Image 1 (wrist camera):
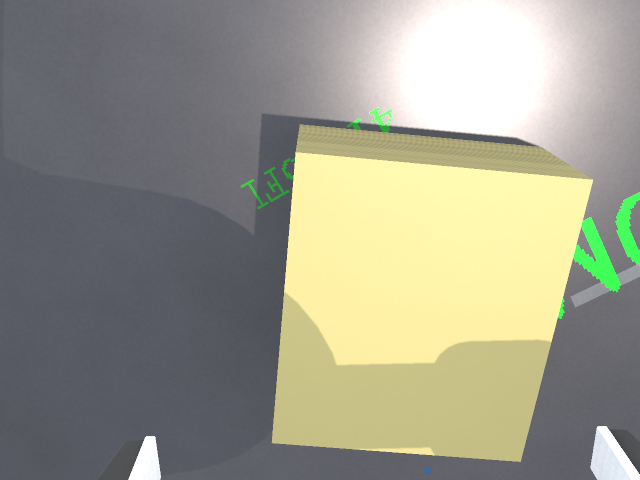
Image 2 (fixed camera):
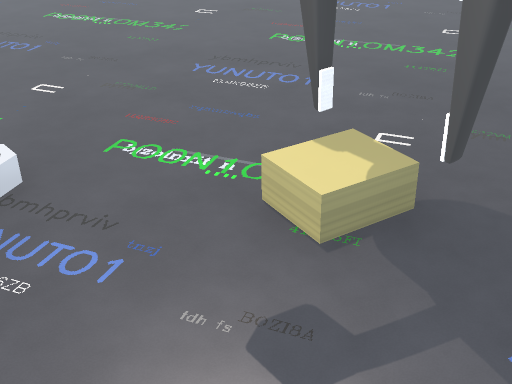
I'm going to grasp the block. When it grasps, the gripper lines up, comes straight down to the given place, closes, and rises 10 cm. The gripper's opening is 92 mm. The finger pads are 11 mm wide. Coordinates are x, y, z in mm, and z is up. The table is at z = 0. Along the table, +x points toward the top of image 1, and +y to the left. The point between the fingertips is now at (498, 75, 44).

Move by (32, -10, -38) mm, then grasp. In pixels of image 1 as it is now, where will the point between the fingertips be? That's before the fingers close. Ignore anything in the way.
(405, 246)

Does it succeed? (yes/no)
yes
